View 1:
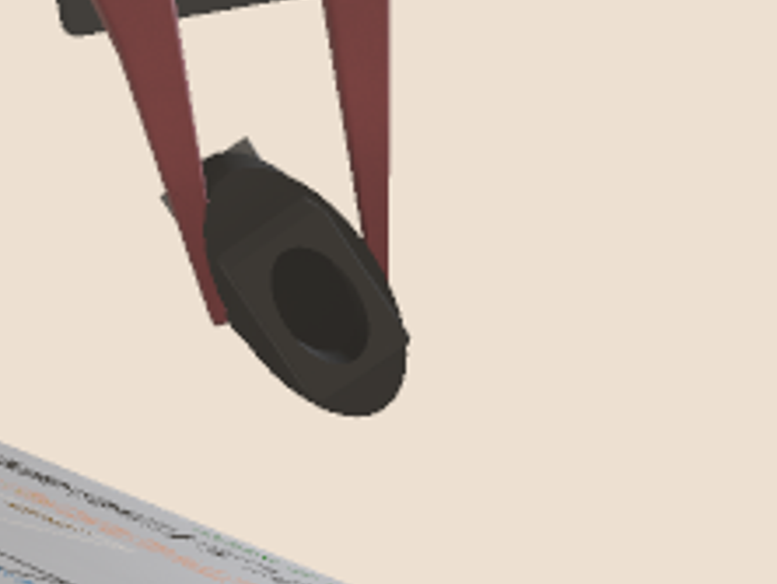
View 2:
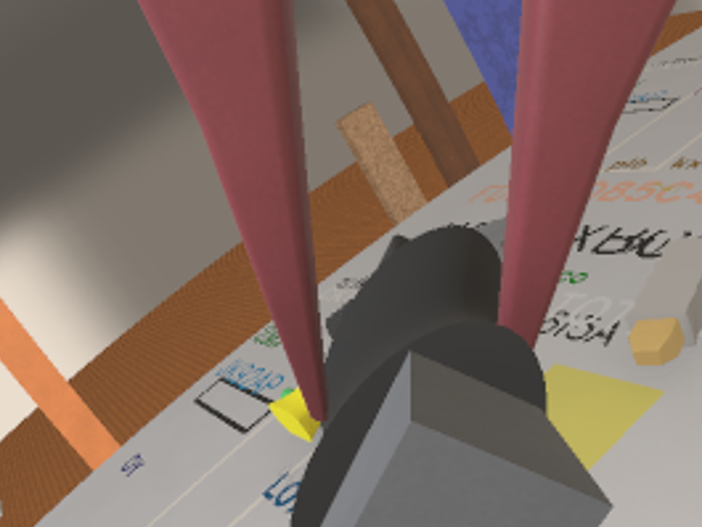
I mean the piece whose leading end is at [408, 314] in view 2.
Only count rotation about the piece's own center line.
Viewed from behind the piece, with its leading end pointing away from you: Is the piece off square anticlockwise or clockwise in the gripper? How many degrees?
26° clockwise
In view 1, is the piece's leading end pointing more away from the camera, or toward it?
Toward
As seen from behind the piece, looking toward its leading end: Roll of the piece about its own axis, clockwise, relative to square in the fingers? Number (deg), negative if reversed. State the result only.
26
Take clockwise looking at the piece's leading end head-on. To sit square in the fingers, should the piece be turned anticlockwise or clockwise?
Clockwise
